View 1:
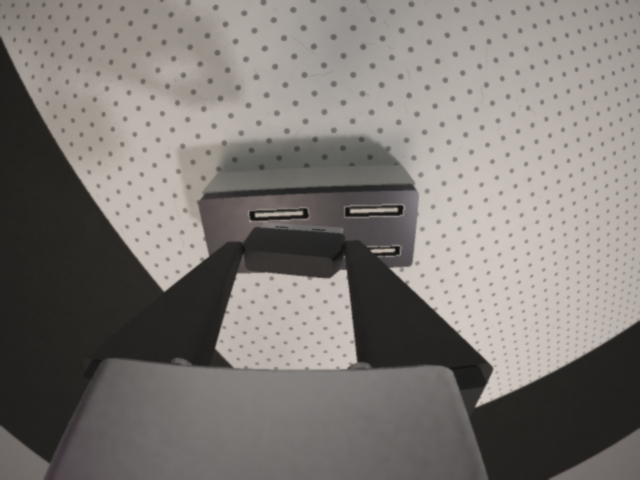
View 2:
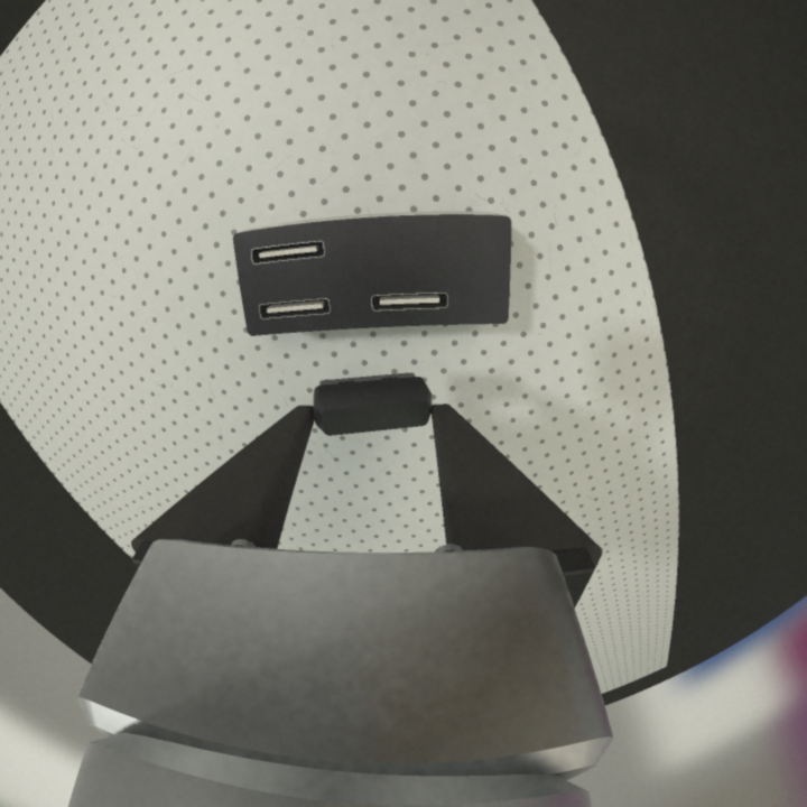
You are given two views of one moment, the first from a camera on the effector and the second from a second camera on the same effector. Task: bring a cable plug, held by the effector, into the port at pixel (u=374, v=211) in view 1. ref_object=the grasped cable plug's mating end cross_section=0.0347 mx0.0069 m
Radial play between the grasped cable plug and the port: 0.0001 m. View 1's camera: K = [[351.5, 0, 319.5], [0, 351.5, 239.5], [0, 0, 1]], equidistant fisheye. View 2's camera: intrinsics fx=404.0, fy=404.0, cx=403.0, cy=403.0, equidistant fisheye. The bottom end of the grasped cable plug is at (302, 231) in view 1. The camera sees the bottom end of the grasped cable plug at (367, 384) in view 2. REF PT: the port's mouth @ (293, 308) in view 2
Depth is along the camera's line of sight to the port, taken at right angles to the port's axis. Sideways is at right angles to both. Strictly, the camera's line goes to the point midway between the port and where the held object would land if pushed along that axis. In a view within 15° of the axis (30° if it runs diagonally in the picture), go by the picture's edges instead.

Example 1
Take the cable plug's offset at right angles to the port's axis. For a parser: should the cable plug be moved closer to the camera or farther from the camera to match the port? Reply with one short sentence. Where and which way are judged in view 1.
It should be moved farther from the camera.
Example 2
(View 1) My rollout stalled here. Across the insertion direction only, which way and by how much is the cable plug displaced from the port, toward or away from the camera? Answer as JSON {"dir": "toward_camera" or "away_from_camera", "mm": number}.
{"dir": "toward_camera", "mm": 21.3}
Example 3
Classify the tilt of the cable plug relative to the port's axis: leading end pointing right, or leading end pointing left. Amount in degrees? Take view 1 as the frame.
right, 10 deg
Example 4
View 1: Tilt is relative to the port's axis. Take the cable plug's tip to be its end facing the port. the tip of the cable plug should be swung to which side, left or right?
left
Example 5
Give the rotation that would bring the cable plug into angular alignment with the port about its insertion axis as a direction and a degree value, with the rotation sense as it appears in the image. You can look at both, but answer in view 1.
anticlockwise 2 deg
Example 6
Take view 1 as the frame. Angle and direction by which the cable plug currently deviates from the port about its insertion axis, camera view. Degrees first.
2° clockwise
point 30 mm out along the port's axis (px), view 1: (382, 235)
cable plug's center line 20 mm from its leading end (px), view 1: (290, 257)
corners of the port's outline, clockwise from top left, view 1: (344, 206), (404, 204), (403, 215), (344, 217)
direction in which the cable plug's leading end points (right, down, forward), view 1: [0.17, -0.49, 0.85]
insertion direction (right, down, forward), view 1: [-0.01, -0.49, 0.87]
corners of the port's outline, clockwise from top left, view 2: (258, 304), (328, 298), (329, 313), (261, 318)
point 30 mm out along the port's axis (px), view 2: (276, 328)
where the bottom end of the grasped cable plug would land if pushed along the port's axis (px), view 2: (375, 335)
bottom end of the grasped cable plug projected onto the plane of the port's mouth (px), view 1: (306, 186)
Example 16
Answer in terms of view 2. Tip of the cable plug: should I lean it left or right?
Right.
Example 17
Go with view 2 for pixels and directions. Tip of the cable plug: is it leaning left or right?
Left.
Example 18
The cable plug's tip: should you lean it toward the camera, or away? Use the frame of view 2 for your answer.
toward
